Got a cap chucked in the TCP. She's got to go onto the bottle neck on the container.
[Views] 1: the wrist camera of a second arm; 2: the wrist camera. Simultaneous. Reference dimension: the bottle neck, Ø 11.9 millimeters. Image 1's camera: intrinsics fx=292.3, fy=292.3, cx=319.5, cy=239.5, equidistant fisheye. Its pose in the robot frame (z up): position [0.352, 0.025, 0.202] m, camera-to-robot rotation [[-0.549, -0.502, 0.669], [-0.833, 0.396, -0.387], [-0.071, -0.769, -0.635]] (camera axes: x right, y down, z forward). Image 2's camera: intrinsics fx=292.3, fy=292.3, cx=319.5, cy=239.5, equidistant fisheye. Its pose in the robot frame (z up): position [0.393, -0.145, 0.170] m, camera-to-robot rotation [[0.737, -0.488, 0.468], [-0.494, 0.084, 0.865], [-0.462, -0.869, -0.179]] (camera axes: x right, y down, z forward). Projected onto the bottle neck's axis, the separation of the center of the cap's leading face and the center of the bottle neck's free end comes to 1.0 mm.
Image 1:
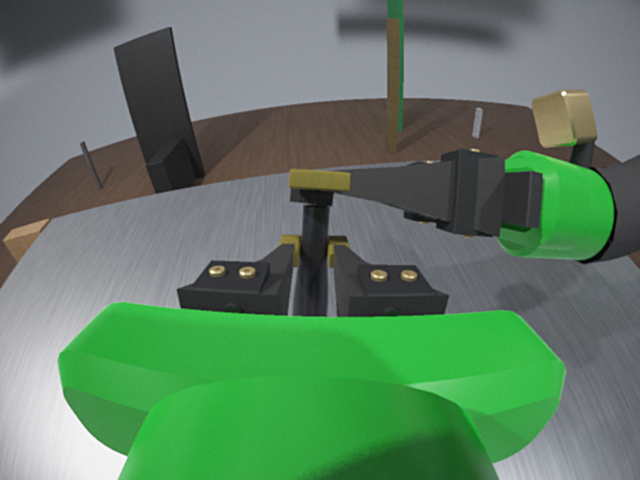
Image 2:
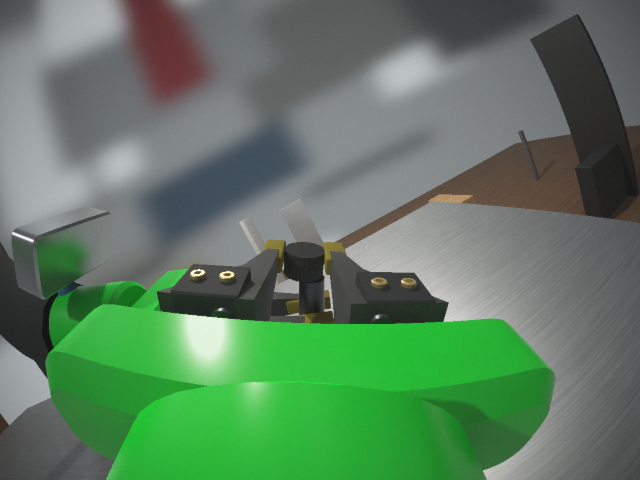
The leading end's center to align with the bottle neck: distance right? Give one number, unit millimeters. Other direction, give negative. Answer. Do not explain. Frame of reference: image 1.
3
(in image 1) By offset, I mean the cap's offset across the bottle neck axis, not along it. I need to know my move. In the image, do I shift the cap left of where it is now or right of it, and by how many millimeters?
Right of it, 3 mm
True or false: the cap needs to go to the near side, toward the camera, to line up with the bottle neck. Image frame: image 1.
False
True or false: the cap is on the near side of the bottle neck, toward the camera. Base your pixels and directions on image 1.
True
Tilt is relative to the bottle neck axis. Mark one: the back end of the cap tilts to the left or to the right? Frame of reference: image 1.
right
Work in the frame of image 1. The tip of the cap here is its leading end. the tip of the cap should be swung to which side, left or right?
right
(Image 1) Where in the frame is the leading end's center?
(310, 204)
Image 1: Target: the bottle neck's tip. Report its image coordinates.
(316, 205)
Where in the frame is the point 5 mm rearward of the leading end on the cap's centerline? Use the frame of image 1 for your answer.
(312, 192)
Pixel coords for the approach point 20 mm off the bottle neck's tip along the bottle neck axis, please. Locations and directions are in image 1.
(319, 159)
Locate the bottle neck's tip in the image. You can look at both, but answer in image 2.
(311, 276)
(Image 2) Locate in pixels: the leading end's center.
(303, 272)
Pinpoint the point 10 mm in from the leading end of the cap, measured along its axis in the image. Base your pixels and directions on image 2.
(304, 252)
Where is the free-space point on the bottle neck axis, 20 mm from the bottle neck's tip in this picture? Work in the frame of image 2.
(311, 234)
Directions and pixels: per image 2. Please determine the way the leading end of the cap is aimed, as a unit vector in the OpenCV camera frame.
[-0.09, 0.93, 0.36]
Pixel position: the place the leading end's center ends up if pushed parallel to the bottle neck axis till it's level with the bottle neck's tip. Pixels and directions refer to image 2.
(303, 274)
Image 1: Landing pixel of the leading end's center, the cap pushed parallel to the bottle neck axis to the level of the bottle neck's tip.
(310, 206)
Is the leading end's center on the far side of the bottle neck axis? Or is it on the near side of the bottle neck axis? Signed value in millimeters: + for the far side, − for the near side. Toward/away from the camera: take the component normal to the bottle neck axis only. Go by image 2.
2
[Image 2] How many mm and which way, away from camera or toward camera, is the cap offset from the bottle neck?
2 mm away from the camera.
